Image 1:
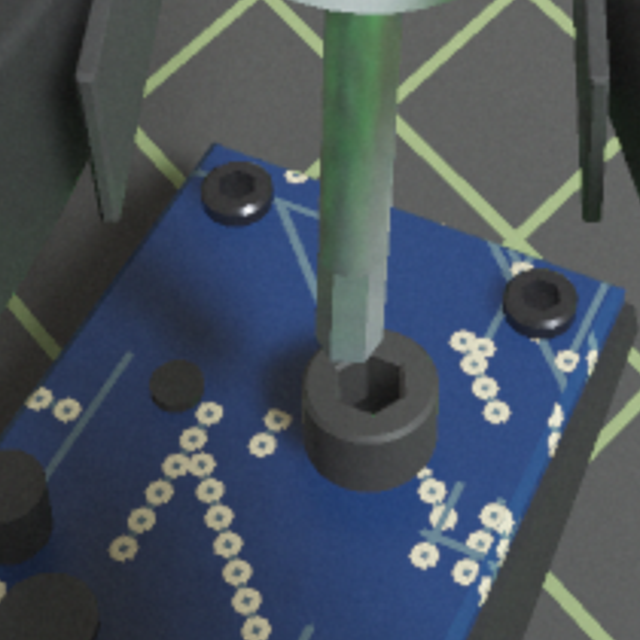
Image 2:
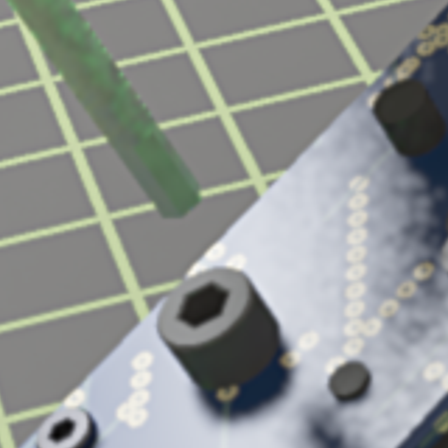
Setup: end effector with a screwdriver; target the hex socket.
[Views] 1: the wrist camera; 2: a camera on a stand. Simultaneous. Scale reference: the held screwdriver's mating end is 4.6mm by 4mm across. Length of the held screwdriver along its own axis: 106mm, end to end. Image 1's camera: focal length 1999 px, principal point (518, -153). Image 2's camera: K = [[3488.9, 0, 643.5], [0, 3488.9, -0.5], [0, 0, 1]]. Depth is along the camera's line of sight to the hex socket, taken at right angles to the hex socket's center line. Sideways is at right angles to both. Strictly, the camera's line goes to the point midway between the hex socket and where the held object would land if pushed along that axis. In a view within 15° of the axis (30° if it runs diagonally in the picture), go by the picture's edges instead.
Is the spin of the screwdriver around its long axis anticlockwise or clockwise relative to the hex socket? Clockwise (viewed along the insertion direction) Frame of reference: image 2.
Anticlockwise

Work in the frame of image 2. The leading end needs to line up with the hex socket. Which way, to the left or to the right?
Left

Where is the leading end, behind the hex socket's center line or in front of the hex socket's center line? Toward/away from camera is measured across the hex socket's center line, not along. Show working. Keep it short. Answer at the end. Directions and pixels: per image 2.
Image 2: leading end at (182, 203), hex socket at (203, 305)
Image 1: leading end at (348, 339), hex socket at (370, 381)
Let g be the gap along the axis, d the offset away from image 2's camera, and s the offset to the right in image 2
s ≈ 3.8 mm
In image 2 it looks 8.8 mm out along the axis: 0.76 g + 0.65 d = 8.8
In image 1 it looks 2.8 mm out along the axis: 0.58 g - 0.56 d - 0.59 s = 2.8
Solving: g = 10.2 mm, d = 1.6 mm
So: Behind

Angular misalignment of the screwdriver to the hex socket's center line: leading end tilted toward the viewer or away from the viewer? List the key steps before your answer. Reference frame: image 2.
Leading end at (182, 203)
20 mm back along its center line: (79, 56)
If it were straight, that would be at (84, 60)
The difference has a component of 5.5 px away from the viewer
At about 6.66 px/mm, that's 5.5 / 6.66 = 0.8 mm
Its back end leans asin(0.8 / 20) = 2° that way, so its leading end points toward the viewer
So: Toward
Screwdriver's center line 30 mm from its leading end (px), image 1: (362, 38)
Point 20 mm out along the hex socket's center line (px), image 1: (369, 203)
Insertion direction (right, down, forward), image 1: [-0.04, 0.77, 0.63]
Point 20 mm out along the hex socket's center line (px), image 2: (106, 168)
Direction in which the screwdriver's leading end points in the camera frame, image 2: [0.38, 0.69, 0.62]
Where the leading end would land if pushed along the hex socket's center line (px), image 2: (230, 272)
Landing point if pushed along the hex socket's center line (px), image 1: (350, 427)

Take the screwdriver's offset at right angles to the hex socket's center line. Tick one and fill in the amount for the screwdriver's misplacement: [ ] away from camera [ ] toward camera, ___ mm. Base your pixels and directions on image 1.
Toward camera, 3.9 mm

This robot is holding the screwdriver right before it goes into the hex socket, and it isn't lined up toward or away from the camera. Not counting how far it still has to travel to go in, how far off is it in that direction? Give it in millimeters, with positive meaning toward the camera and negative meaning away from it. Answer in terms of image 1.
+3.9 mm
